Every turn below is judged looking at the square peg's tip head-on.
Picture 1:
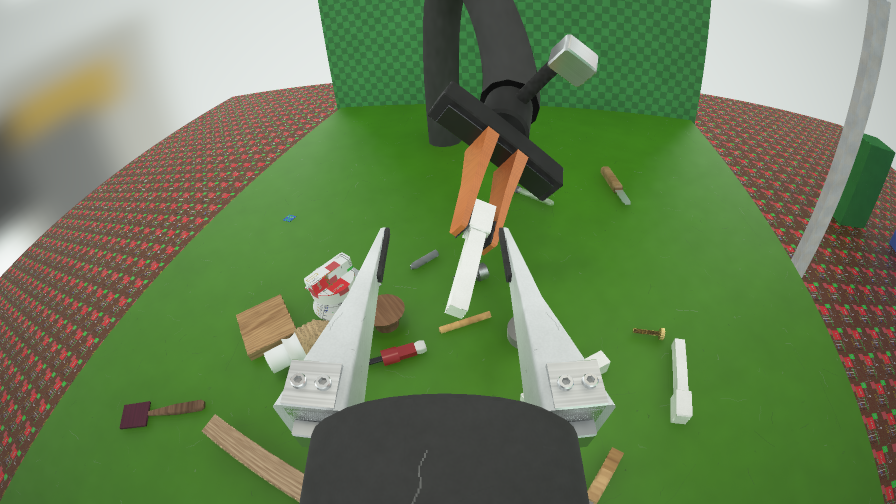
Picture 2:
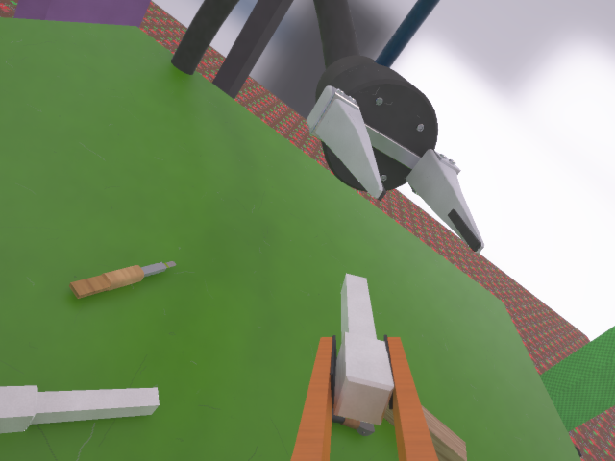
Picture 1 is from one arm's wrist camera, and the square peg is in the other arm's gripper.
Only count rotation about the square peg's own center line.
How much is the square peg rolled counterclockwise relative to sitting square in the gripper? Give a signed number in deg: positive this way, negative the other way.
17

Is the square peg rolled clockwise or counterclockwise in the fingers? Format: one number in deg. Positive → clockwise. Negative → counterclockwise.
-17

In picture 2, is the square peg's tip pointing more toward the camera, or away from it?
away
